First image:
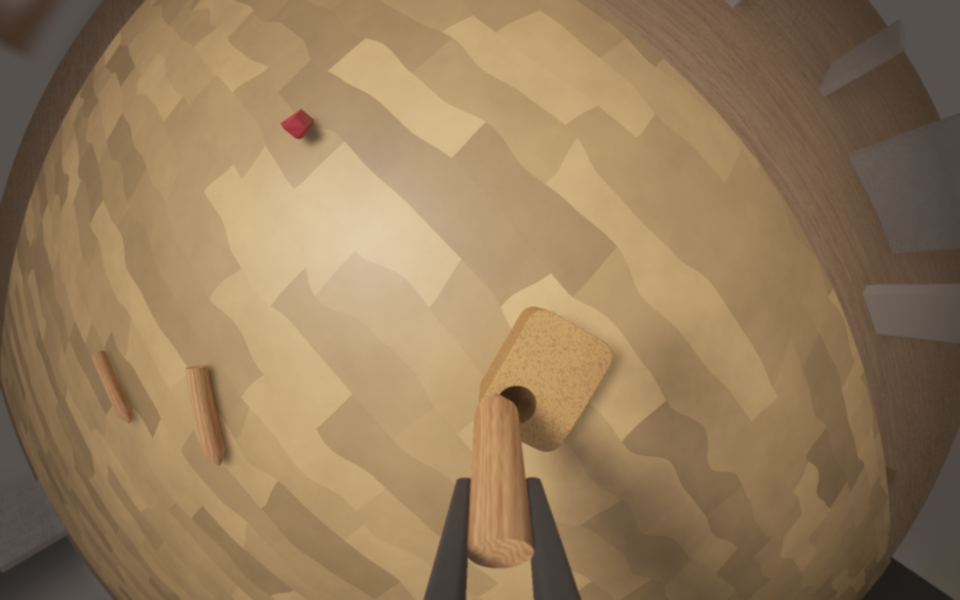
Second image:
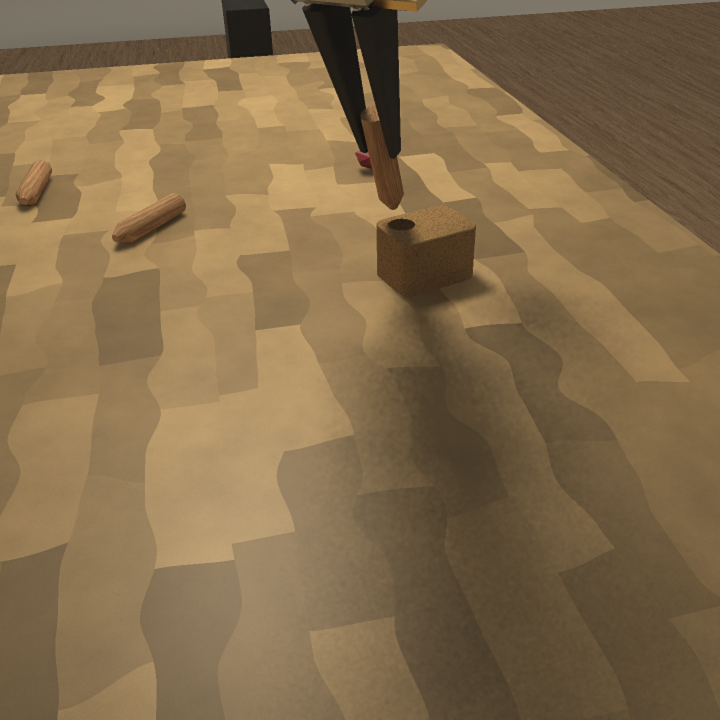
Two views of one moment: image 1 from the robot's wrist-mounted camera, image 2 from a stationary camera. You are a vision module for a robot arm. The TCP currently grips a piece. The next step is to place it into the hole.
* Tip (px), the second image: [393, 207]
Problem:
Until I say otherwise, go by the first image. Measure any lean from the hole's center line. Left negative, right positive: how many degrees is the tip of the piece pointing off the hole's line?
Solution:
3.5°
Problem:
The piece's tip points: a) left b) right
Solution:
b
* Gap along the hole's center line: 9.3 mm
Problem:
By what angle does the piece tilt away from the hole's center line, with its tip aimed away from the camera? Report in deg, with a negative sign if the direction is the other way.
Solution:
-17.8
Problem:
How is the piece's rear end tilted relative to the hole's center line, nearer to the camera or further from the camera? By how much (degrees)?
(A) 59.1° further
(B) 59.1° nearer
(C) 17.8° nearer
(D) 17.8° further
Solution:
D
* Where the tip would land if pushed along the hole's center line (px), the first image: [495, 394]
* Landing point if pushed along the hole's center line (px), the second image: [393, 218]
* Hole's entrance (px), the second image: [401, 224]
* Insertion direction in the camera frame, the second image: [0.02, 0.82, 0.57]
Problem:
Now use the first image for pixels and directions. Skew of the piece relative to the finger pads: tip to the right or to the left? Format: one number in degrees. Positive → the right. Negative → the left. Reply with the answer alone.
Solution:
0.0
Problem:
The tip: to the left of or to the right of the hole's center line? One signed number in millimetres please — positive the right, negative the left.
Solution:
-8.9
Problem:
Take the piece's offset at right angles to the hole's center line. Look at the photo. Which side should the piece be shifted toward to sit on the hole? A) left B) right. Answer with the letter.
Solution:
B
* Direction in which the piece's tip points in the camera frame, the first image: [0.02, -0.33, 0.94]
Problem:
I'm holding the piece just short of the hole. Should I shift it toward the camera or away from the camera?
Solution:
I should shift it away from the camera.
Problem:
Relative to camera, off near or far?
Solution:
Near
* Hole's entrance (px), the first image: [516, 405]
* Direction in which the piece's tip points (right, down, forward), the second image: [0.18, 0.63, 0.76]
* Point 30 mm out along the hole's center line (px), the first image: [522, 427]
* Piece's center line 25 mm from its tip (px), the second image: [388, 179]
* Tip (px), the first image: [495, 399]
